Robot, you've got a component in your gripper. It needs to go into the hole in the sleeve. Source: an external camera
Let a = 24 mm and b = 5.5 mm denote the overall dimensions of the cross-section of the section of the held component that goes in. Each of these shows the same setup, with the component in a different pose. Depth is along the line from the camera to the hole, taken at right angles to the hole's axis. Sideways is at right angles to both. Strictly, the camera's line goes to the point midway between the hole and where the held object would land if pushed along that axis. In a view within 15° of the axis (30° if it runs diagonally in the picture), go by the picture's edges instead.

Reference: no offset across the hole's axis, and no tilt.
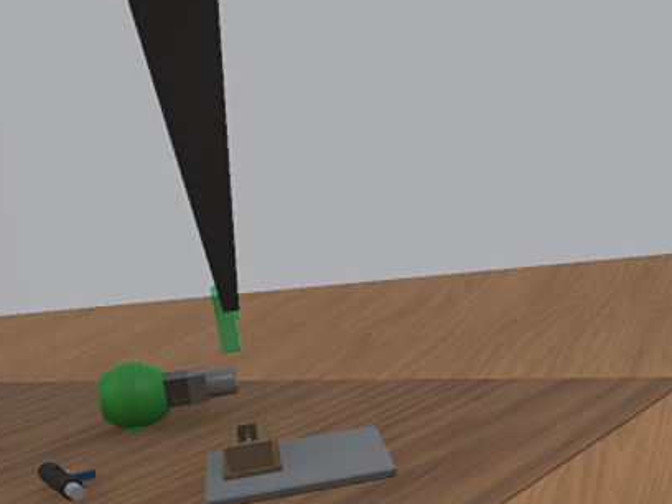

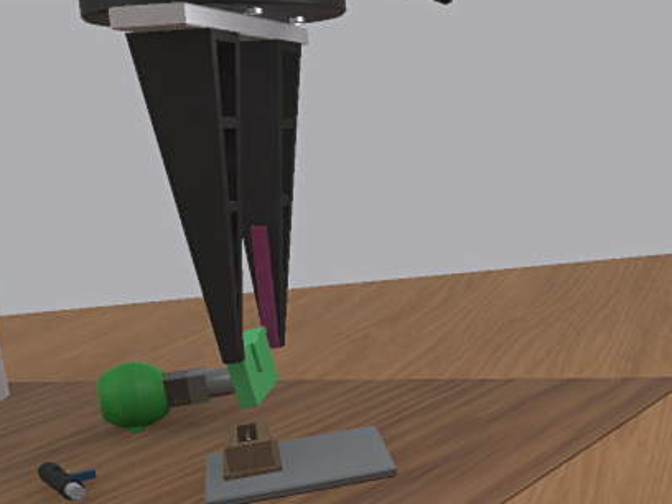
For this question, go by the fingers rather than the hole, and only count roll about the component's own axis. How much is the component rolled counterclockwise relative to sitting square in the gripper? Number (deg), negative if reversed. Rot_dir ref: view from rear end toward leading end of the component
4
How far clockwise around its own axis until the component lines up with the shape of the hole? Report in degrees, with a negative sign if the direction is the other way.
-19

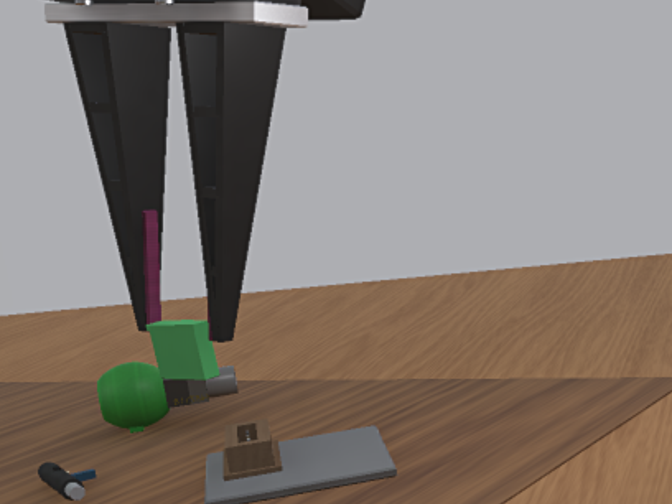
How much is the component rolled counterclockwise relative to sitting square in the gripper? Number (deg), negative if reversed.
-7
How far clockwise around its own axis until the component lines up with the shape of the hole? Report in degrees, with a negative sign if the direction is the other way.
36

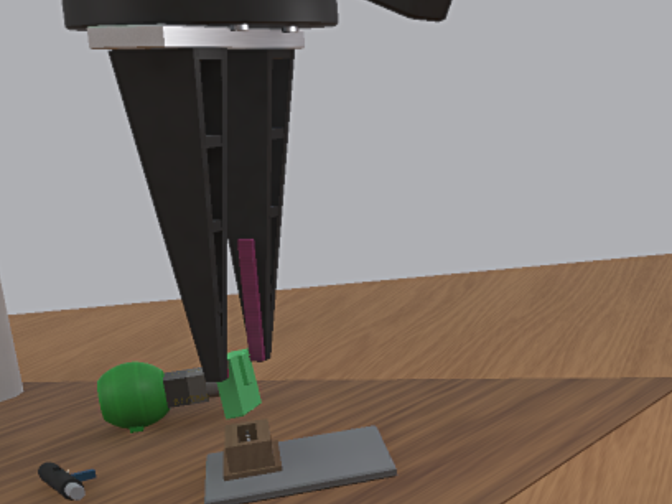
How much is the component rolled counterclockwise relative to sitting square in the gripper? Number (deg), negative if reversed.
13
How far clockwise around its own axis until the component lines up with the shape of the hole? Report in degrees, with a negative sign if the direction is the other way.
-13

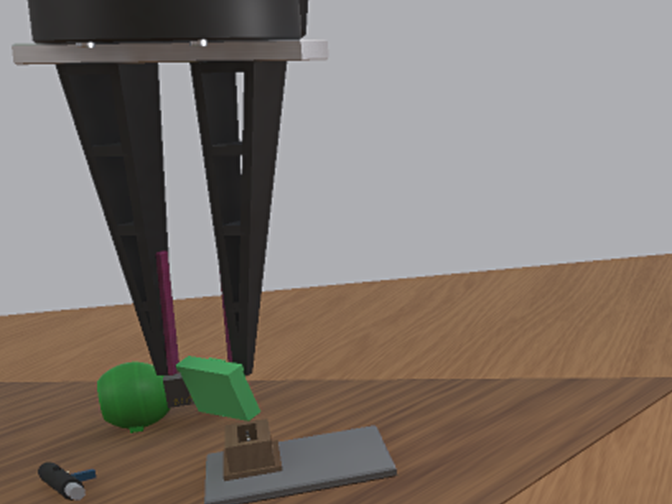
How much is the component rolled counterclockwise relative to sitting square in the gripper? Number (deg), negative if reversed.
-25
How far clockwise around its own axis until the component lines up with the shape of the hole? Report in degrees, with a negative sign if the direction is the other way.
38

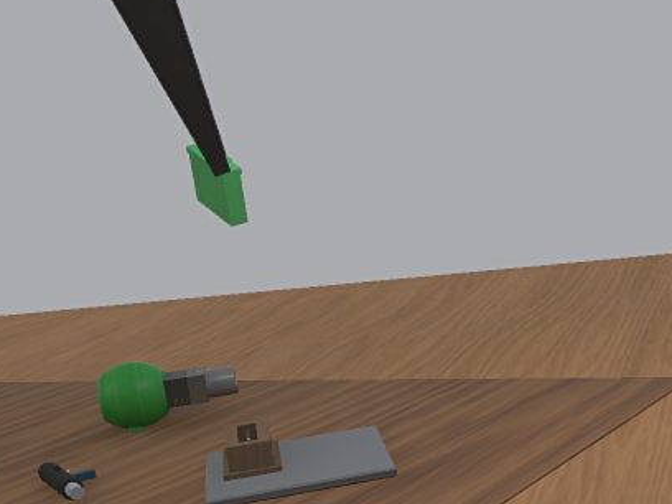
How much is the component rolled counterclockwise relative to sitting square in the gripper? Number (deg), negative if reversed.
22
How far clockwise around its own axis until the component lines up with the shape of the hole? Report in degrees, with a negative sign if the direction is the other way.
22

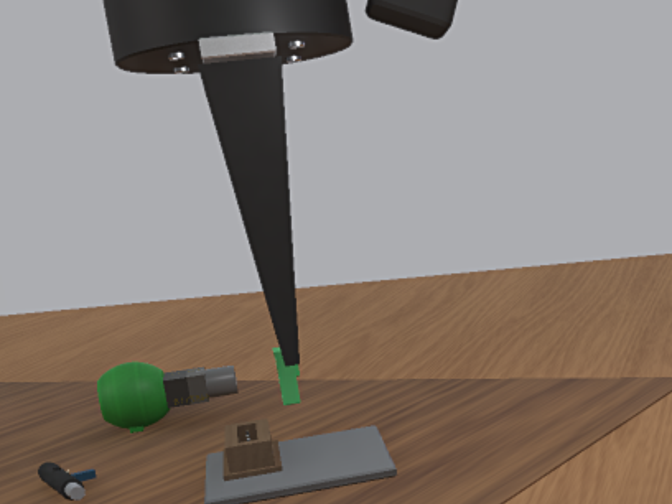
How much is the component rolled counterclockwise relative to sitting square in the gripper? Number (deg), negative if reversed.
0
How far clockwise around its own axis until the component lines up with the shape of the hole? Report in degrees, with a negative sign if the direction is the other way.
0

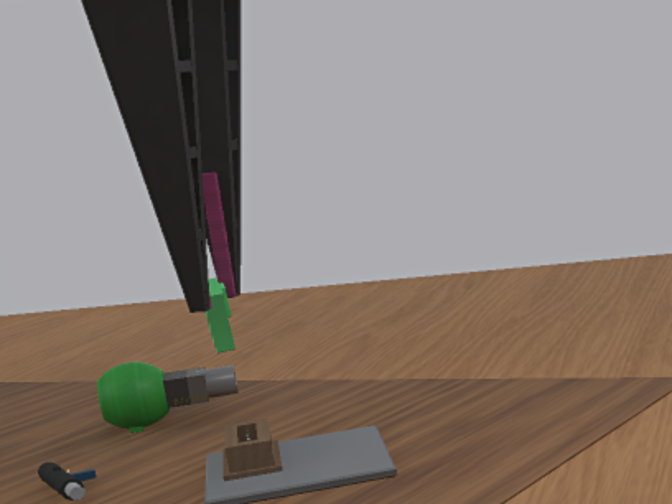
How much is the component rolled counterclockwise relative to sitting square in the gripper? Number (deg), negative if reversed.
24
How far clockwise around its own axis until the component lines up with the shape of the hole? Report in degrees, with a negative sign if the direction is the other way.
4
